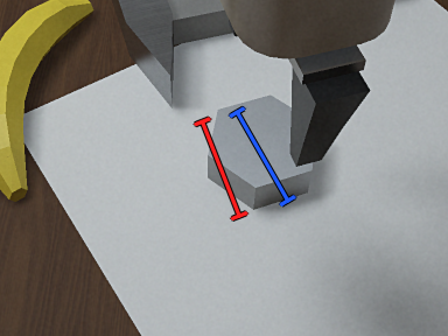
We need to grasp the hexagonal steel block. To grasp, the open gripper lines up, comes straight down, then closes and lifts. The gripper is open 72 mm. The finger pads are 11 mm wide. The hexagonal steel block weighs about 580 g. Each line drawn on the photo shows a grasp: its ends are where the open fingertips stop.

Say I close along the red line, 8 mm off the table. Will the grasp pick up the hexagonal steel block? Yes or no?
No
